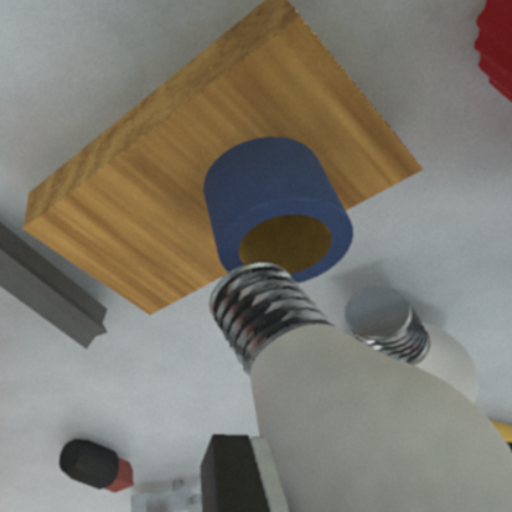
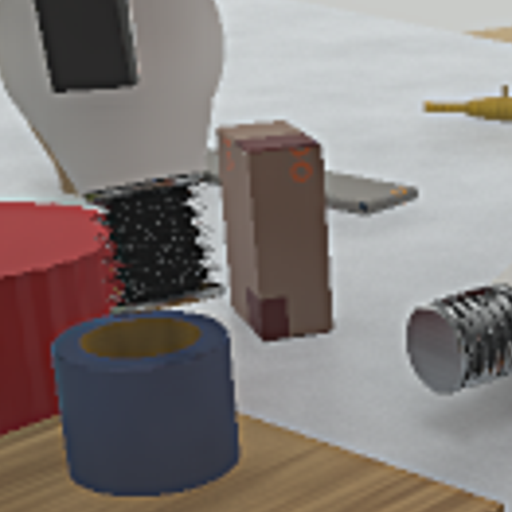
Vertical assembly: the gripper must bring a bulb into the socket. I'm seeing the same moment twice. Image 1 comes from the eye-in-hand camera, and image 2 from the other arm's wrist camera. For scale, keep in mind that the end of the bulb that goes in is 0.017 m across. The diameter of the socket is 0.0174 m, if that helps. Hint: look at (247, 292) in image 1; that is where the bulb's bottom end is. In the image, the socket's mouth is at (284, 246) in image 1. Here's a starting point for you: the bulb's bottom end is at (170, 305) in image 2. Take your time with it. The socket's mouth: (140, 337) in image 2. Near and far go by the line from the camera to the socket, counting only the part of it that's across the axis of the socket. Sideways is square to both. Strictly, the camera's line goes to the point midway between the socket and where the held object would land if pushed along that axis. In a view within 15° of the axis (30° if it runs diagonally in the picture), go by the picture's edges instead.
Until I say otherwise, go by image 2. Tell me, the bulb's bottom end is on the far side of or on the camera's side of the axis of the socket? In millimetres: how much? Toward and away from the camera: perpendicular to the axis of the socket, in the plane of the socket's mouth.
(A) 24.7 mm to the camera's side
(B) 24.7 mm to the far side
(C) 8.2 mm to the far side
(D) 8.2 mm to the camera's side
D
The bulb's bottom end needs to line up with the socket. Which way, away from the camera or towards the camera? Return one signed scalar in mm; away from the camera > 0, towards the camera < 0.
8.2
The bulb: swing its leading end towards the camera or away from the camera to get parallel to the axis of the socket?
away
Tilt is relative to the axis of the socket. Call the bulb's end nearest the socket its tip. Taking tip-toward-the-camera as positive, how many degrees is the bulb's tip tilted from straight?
16 degrees
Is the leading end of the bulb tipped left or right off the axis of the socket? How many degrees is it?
7 deg right
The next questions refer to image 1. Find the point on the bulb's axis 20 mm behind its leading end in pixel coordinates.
(308, 376)
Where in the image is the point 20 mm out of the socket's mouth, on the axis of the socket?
(316, 333)
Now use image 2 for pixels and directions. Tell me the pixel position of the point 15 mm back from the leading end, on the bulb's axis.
(145, 198)
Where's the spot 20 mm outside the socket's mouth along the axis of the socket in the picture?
(125, 203)
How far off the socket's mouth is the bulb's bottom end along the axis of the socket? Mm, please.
7.2 mm
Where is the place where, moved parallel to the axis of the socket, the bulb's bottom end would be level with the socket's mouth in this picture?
(175, 353)
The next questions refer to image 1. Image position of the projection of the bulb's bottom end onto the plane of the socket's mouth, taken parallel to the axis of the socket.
(240, 264)
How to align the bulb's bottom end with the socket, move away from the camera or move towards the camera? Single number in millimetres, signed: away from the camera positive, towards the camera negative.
-2.3
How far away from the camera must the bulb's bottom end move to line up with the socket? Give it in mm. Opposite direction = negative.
-2.3
